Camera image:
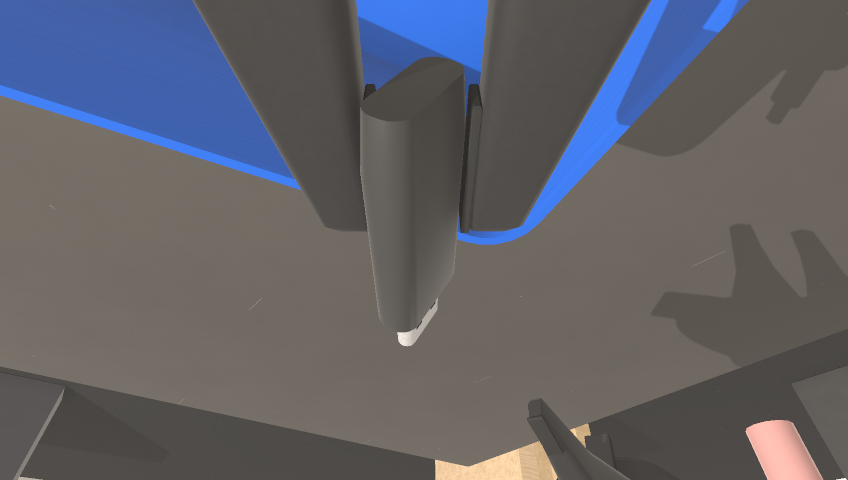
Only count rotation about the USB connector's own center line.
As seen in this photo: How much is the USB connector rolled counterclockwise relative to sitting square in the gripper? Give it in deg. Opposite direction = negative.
-31.0

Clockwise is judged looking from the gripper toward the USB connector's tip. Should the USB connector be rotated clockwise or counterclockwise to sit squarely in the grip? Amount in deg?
31.0 deg counterclockwise

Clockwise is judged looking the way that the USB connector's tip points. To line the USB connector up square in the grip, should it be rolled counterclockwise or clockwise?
Counterclockwise

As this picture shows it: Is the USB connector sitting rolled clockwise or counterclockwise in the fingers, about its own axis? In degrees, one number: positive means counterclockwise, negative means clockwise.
-31.0
